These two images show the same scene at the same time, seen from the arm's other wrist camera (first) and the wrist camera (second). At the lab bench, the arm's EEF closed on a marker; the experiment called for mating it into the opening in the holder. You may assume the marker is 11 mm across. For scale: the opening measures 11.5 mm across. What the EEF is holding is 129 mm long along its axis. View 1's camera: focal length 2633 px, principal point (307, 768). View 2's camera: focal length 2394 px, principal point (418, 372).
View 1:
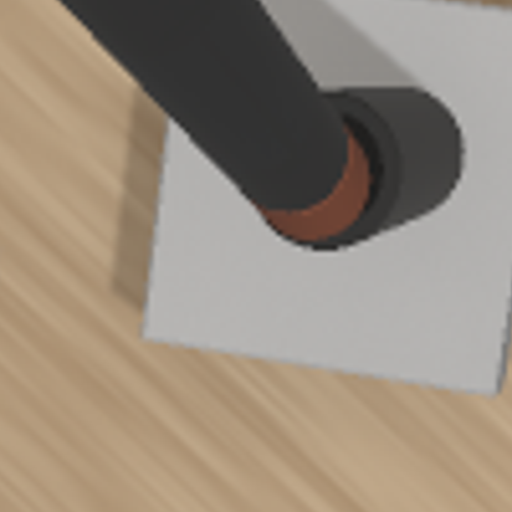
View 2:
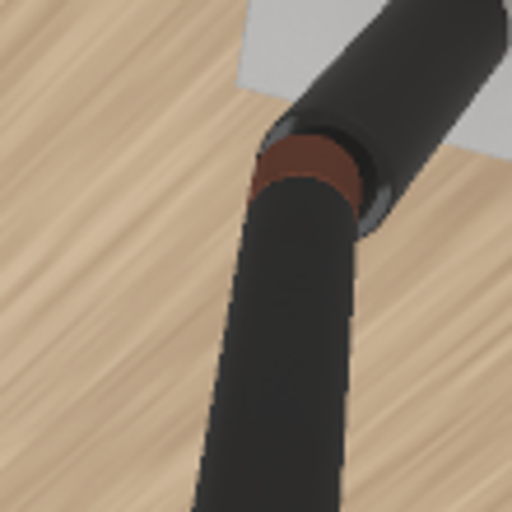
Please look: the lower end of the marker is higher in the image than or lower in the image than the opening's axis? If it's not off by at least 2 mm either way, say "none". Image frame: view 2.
none
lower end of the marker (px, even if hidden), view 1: (313, 183)
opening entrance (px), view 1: (323, 170)
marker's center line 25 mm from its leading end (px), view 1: (261, 119)
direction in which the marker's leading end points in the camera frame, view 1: [0.18, 0.00, 0.98]
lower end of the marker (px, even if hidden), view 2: (306, 182)
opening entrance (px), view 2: (324, 178)
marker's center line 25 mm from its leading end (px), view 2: (294, 278)
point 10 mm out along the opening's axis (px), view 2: (294, 213)
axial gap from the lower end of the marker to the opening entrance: 3 mm
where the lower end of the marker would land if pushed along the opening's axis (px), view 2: (314, 173)
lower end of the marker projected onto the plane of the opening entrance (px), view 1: (318, 182)
